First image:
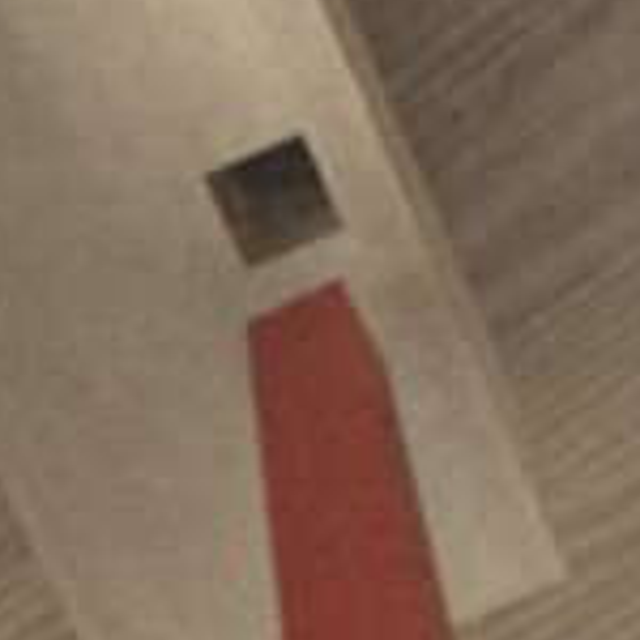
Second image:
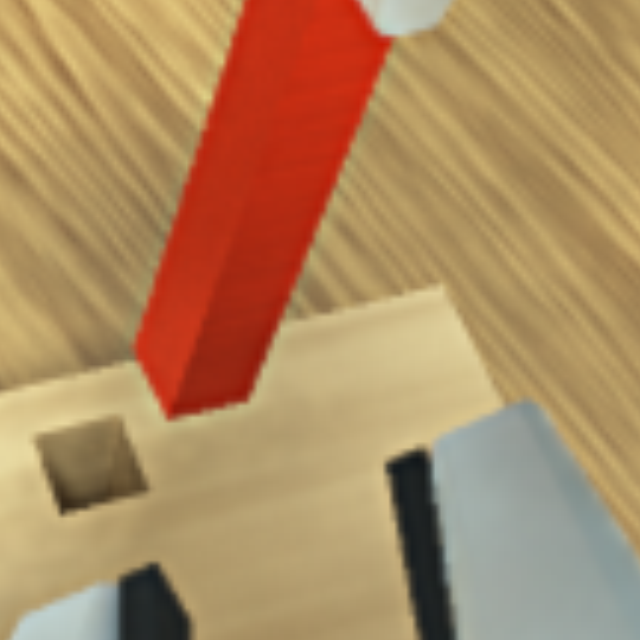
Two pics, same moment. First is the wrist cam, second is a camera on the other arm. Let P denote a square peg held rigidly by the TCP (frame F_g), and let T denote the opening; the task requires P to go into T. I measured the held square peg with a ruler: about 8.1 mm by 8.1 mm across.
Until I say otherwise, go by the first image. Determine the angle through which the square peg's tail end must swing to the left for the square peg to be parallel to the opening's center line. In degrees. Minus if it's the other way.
3
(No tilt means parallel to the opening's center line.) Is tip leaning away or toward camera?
toward
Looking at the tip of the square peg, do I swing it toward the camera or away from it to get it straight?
Away
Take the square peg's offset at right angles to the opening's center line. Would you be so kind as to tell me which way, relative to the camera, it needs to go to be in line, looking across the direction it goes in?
Toward the camera
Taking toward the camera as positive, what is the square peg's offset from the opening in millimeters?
-7.9 mm
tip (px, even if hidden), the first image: [315, 340]
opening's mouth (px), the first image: [274, 202]
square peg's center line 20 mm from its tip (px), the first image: [337, 459]
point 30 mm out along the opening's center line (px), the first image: [274, 318]
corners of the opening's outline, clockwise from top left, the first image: [201, 175], [302, 131], [346, 229], [246, 271]
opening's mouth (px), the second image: [90, 463]
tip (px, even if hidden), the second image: [189, 377]
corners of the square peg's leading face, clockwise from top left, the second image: [137, 354], [209, 338], [241, 401], [168, 418]
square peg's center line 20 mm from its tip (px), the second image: [238, 240]
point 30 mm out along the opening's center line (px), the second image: [118, 278]
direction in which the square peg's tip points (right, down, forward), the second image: [-0.18, 0.64, 0.75]
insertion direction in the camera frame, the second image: [-0.08, 0.61, 0.79]
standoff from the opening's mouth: 11.6 mm
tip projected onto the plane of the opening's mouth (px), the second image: [175, 444]
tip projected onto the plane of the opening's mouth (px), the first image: [312, 294]
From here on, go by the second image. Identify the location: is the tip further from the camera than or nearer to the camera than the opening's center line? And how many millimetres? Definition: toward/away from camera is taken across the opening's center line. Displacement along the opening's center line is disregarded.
3.7 mm further
